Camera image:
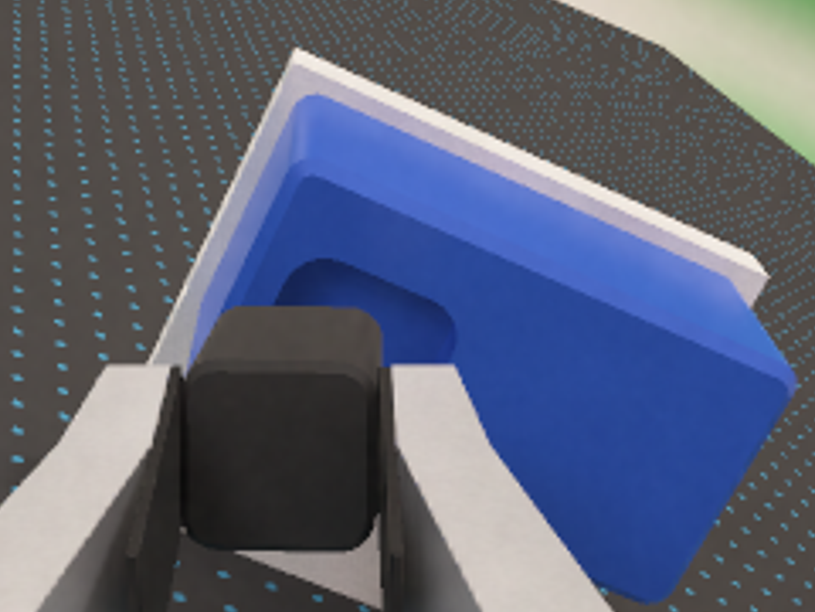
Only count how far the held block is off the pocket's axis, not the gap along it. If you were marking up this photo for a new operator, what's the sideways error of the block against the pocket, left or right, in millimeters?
Left, 6 mm
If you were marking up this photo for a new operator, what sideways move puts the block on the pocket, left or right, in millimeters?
Right, 6 mm
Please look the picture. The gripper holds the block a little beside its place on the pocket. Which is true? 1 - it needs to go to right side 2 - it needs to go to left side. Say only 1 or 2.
1
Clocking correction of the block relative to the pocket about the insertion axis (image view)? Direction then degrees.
CW 24.7 deg
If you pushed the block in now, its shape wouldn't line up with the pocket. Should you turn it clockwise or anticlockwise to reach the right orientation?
Turn it clockwise.
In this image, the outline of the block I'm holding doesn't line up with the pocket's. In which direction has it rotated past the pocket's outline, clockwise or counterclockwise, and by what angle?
Counterclockwise, 24.7°.
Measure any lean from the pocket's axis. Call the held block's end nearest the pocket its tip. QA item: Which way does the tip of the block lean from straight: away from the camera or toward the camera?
The tip leans 10.5° away from the camera.
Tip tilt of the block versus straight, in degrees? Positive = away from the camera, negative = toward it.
+10.5°
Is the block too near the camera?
Yes
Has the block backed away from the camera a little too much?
No
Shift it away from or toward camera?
Away
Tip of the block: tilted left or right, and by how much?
Right by 3.2°
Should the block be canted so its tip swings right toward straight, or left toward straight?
Left
